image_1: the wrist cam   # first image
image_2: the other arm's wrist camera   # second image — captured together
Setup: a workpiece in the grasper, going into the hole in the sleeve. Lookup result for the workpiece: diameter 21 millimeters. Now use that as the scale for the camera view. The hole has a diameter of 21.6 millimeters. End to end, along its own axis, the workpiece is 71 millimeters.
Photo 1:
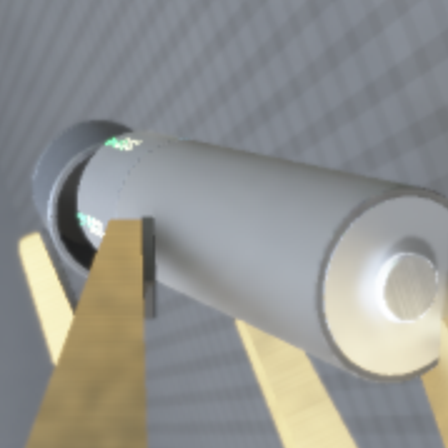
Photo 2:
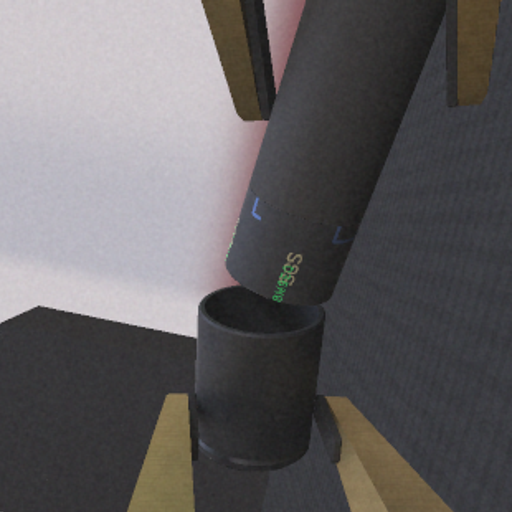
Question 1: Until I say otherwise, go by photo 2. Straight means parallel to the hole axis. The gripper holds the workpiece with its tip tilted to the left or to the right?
The tip is tilted to the left.
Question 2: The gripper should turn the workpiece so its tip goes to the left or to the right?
So the tip goes to the right.
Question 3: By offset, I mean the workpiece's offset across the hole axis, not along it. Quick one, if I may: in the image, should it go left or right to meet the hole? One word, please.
left
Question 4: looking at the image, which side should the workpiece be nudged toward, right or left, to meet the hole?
left
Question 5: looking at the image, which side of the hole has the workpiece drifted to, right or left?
right
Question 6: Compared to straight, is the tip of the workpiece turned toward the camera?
No
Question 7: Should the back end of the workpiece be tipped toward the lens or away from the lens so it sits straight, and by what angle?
Away from the lens, 2.1°
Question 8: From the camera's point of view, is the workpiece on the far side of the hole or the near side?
The far side
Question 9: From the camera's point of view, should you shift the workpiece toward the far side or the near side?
The near side
